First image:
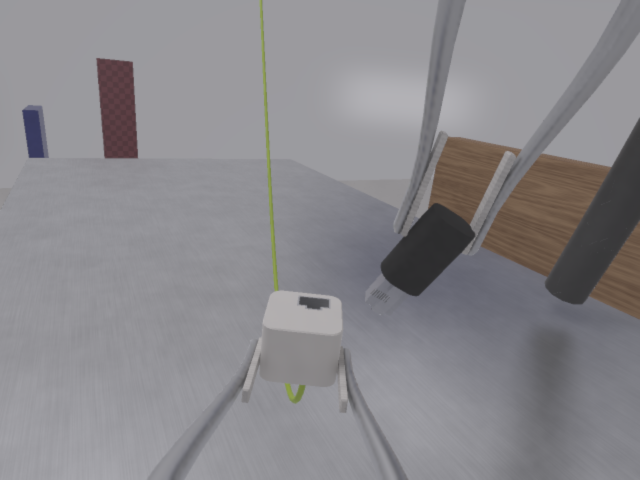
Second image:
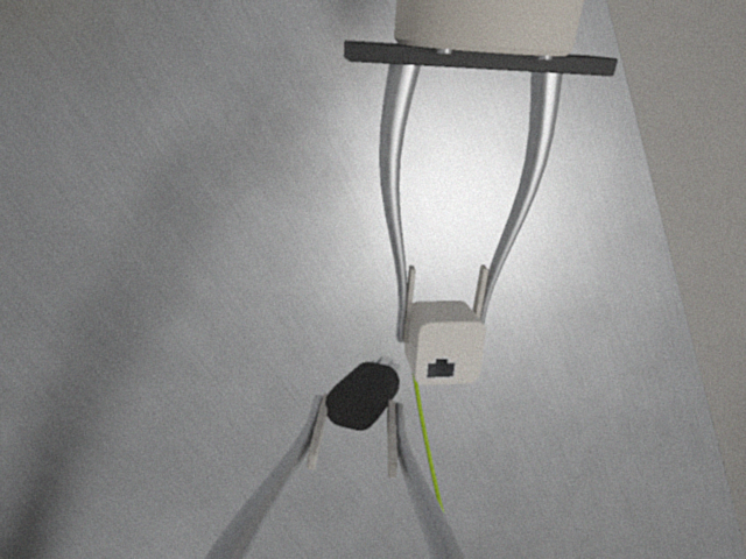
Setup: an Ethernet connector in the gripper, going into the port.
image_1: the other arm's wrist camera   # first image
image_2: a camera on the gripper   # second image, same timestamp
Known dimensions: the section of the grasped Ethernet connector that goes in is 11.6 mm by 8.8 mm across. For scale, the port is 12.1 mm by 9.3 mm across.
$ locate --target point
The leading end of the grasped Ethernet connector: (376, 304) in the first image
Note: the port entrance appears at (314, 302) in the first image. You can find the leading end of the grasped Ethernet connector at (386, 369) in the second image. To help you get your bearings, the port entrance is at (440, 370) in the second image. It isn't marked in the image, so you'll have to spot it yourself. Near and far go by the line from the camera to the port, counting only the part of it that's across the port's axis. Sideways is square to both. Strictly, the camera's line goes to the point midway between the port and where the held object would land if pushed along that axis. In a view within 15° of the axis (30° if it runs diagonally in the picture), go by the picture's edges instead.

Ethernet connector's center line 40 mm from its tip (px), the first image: (443, 232)
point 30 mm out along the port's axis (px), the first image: (322, 232)
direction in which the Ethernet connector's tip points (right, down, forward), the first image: [-0.51, 0.70, 0.49]
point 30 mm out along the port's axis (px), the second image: (462, 411)
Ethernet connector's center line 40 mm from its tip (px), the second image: (355, 402)
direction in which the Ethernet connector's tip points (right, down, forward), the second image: [0.29, -0.11, 0.95]
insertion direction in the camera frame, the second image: [-0.14, -0.35, 0.93]
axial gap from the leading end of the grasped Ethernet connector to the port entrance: 4 mm
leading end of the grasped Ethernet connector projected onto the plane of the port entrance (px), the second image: (385, 364)
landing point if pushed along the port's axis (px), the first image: (375, 313)
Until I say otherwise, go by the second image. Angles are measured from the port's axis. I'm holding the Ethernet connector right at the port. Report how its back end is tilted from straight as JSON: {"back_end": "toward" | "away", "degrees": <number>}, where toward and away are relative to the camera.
{"back_end": "toward", "degrees": 23}
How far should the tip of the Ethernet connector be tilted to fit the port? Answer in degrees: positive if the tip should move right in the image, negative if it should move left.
-17°
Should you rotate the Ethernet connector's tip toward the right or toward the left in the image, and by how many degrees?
Toward the left, 17°
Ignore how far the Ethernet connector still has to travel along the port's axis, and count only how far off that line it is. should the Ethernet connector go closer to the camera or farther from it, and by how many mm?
farther from the camera, 13 mm
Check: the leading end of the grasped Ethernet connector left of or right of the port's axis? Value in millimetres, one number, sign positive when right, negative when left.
-21
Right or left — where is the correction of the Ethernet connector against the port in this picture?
Right
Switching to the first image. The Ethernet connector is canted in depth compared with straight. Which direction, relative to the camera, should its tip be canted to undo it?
Toward the camera
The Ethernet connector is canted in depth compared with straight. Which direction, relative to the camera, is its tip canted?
Away from the camera
